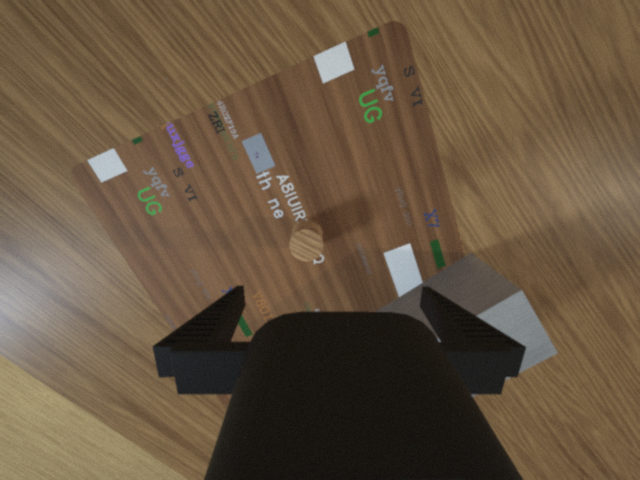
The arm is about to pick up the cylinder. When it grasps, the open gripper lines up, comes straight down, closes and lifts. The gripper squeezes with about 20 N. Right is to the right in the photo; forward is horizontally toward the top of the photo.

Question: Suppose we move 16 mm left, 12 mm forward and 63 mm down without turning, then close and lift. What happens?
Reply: It's held firmly, and lifts cleanly.

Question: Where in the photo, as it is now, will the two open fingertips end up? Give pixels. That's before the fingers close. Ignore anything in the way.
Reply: [240, 236] and [370, 237]

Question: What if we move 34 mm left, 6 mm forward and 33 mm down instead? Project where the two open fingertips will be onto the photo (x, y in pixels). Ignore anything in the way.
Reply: [201, 261] and [350, 262]

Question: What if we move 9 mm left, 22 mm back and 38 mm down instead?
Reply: [246, 296] and [384, 297]
